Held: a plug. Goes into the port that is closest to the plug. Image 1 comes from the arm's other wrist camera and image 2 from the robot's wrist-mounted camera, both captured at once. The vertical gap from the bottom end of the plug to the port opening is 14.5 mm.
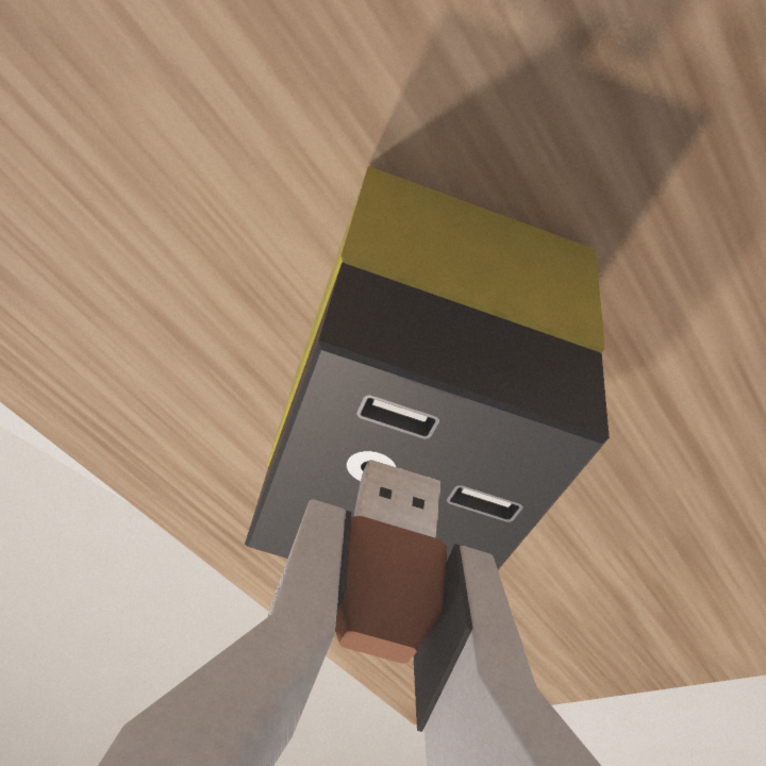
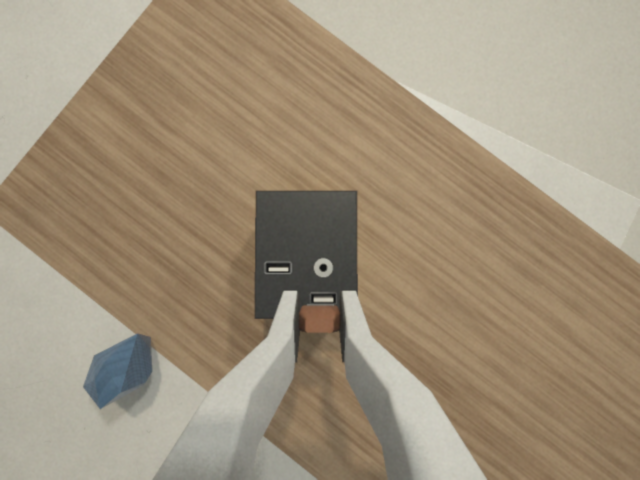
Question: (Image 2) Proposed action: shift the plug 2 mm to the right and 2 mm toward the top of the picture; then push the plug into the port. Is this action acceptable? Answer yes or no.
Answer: Yes. It's already straight, so go ahead.
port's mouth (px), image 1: (397, 417)
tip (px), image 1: (401, 477)
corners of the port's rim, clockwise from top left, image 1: (367, 396), (436, 419), (426, 437), (359, 415)
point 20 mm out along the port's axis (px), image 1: (382, 510)
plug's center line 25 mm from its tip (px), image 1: (381, 620)
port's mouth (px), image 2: (323, 298)
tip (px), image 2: (320, 308)
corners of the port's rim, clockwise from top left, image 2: (310, 293), (335, 293), (335, 303), (310, 303)
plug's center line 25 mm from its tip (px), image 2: (319, 322)
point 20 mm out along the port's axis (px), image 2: (324, 305)
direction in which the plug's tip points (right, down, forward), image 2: [0.01, 0.04, 1.00]
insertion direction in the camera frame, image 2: [0.00, 0.04, 1.00]
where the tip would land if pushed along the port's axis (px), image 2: (320, 303)
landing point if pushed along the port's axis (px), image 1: (411, 411)
